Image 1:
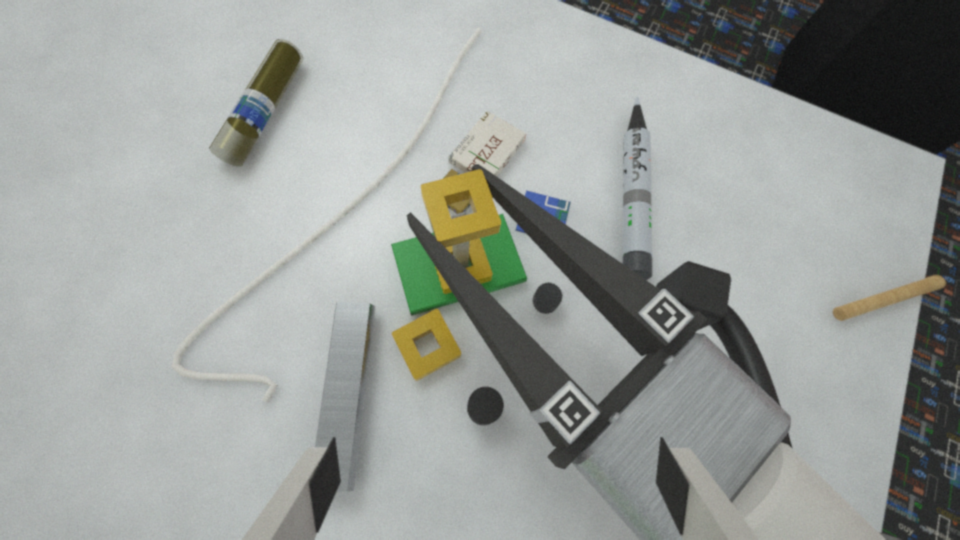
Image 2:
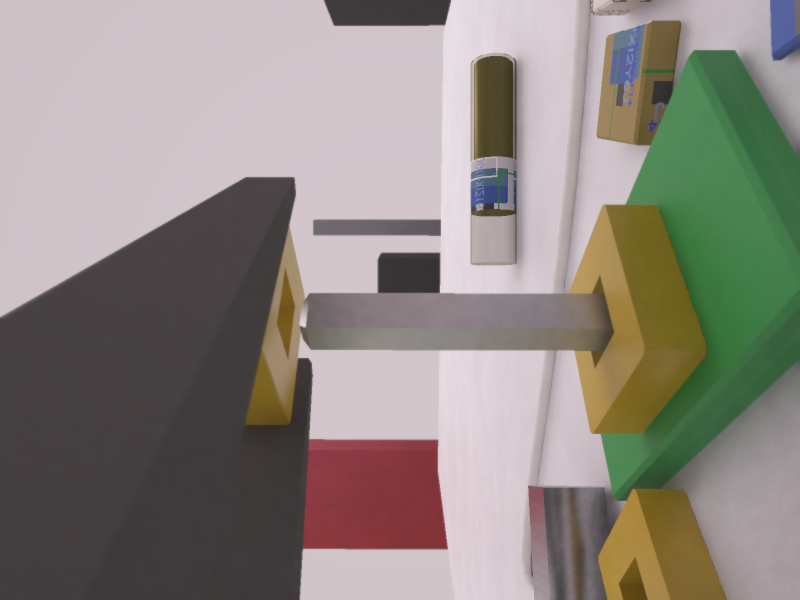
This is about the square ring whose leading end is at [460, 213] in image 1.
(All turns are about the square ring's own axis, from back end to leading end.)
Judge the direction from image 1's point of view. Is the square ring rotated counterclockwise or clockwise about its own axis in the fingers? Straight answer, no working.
clockwise

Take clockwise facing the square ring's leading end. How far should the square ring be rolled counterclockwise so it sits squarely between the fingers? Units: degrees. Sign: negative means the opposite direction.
-24
